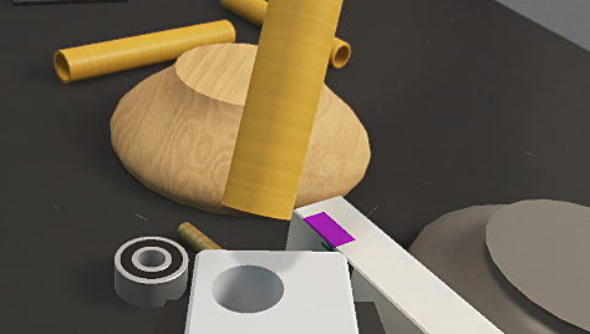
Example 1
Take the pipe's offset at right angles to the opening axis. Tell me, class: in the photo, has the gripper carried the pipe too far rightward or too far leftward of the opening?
It has carried it too far rightward.

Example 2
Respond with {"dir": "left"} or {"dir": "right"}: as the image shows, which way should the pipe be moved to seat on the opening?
{"dir": "left"}

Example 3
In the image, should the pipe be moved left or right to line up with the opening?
Left

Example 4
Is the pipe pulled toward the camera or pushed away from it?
pushed

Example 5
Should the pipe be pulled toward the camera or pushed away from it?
pulled

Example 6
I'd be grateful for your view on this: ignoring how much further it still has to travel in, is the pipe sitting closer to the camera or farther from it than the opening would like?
farther

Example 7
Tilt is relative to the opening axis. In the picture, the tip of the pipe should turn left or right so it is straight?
right

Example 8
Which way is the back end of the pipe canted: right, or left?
It's canted right.

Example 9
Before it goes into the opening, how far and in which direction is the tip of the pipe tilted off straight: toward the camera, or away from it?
30° toward the camera

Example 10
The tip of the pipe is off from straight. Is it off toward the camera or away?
toward

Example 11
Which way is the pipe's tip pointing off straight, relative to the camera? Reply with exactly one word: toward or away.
toward
